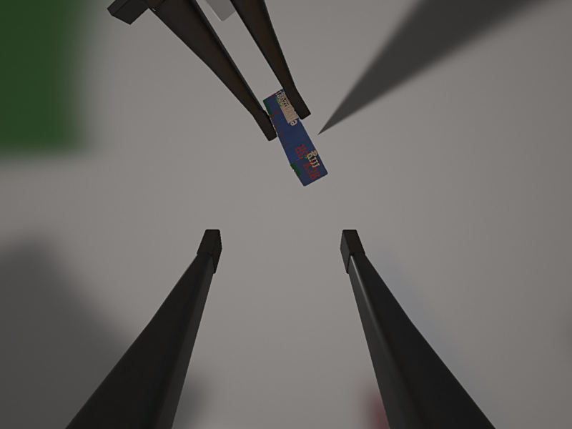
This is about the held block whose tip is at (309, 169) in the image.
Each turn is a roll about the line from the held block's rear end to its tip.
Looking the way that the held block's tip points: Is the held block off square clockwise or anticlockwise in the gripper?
anticlockwise
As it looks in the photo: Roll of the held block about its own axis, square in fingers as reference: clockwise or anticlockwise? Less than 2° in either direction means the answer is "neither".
clockwise
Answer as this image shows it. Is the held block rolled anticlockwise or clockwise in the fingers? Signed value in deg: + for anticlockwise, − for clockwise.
-5
